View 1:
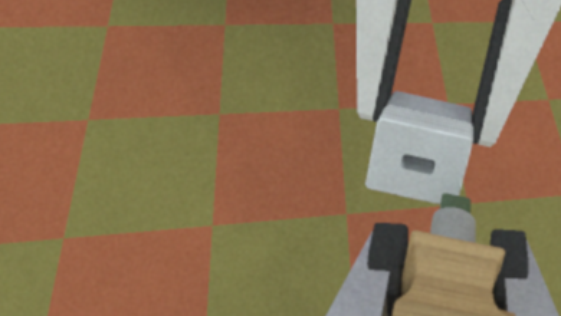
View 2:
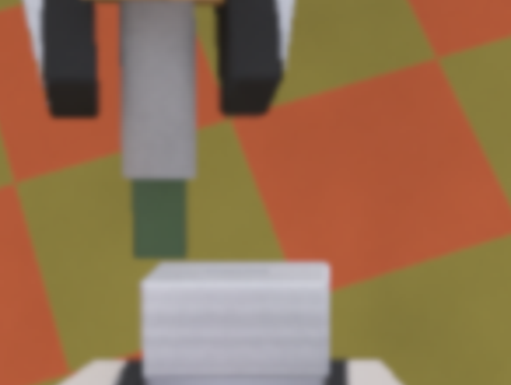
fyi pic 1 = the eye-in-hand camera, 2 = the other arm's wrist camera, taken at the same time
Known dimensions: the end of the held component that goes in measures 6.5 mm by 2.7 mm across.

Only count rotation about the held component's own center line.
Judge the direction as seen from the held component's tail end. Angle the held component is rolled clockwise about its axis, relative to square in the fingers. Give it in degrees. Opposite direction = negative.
9
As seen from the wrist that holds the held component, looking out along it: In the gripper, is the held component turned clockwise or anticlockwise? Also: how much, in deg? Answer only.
9 degrees clockwise
